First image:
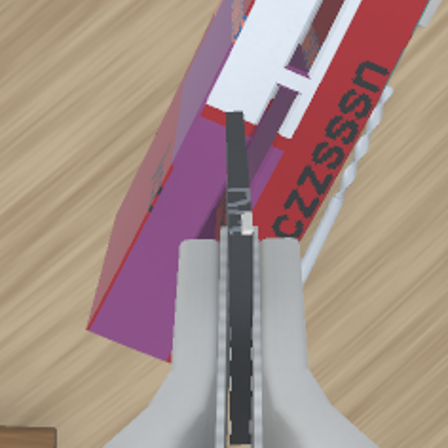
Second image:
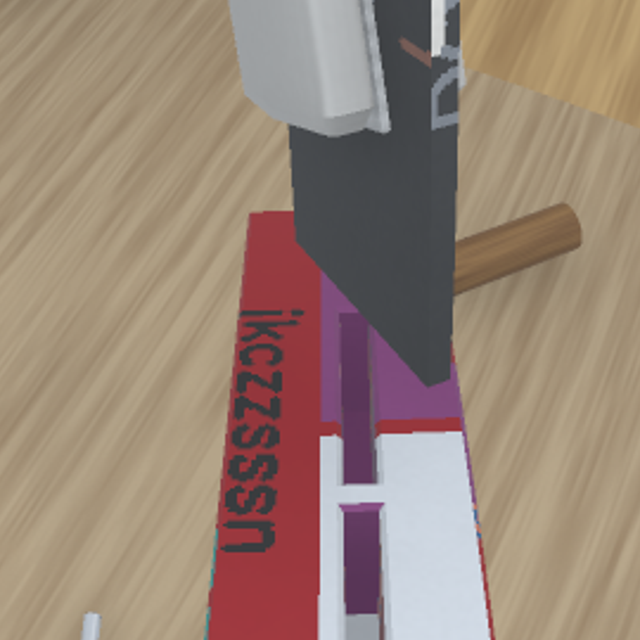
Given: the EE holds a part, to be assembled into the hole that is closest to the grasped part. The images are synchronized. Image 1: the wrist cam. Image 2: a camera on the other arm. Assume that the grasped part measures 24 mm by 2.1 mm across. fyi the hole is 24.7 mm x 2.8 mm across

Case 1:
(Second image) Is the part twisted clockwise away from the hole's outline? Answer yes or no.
No
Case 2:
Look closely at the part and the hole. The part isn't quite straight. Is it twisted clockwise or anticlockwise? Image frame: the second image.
anticlockwise
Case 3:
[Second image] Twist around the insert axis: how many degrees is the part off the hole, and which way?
26.1°, counterclockwise
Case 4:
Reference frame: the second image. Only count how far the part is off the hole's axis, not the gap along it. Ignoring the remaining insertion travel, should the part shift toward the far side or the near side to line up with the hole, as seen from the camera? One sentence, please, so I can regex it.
It should shift toward the near side.
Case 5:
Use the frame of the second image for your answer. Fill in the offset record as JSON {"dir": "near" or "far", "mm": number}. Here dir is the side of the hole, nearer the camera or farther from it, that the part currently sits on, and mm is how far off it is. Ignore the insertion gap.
{"dir": "far", "mm": 1.0}
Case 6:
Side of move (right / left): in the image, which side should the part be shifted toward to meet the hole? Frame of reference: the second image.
Left
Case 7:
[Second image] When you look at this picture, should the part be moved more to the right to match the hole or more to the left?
left
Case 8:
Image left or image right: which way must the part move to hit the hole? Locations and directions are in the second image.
Image left
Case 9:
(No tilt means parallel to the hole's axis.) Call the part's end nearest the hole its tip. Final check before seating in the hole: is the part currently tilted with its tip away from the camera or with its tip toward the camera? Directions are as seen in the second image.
It is tilted with its tip 2.3° away from the camera.
